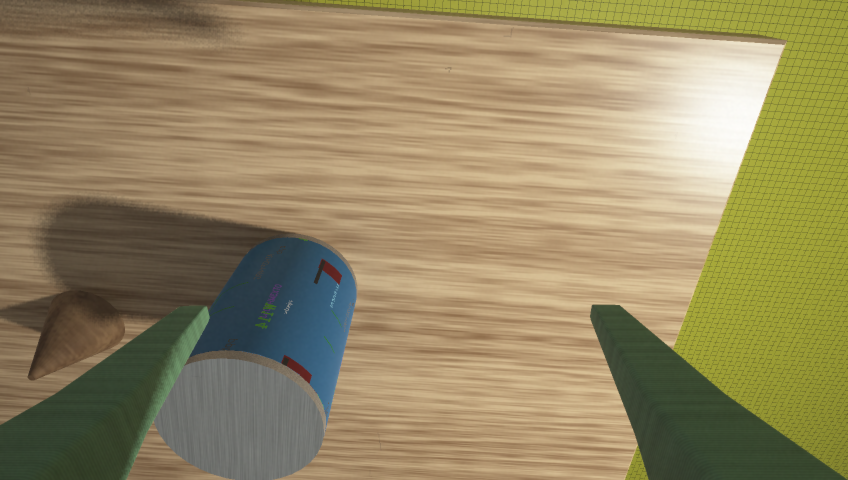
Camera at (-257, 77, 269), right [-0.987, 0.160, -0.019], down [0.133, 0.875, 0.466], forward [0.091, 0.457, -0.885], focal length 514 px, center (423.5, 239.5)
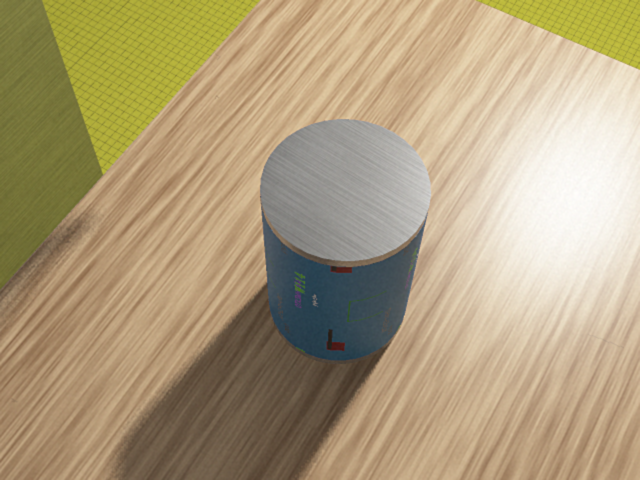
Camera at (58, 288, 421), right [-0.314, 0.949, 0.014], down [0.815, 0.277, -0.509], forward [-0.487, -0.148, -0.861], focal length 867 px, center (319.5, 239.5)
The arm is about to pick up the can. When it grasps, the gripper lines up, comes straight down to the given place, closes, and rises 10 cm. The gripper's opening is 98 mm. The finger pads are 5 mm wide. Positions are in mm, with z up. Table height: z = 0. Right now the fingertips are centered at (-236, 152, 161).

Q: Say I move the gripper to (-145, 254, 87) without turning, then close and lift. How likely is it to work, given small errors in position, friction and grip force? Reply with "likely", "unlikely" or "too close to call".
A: too close to call
